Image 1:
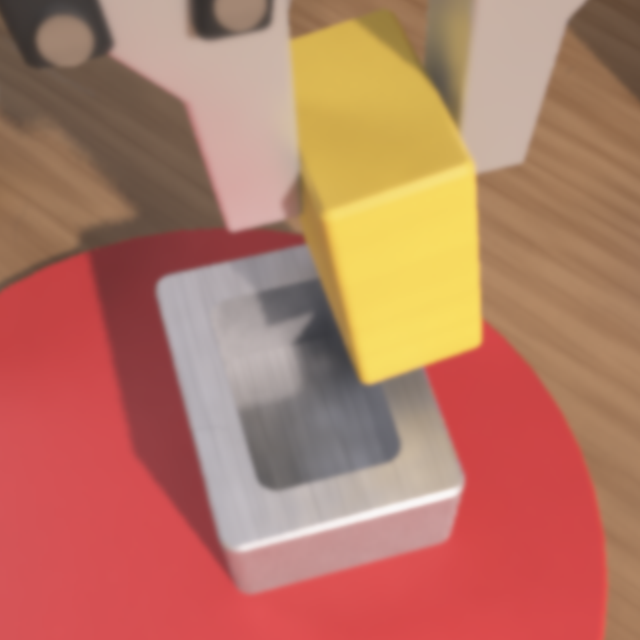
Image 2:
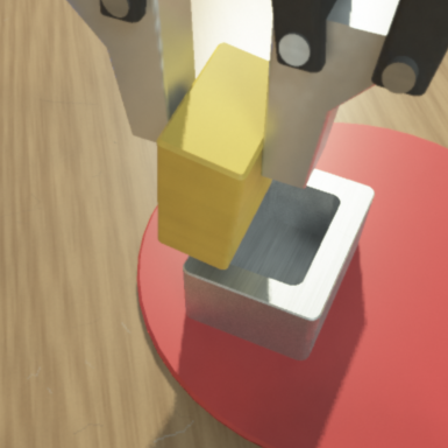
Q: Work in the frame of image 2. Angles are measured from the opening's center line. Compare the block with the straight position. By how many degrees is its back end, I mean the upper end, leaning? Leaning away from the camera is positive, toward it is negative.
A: -8°
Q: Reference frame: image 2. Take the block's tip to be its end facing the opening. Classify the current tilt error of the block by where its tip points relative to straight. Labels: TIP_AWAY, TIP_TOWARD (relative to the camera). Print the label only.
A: TIP_AWAY
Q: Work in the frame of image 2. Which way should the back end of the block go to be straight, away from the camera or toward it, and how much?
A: Away from the camera, 8 degrees.
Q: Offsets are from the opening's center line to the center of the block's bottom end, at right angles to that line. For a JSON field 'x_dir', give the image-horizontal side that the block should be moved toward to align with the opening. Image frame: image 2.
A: right
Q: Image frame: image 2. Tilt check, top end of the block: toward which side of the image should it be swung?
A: Left
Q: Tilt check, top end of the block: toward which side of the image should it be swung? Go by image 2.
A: Left
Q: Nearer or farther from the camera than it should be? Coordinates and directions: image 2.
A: nearer
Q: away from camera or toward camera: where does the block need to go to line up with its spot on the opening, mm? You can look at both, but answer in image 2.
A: away from camera, 1.9 mm
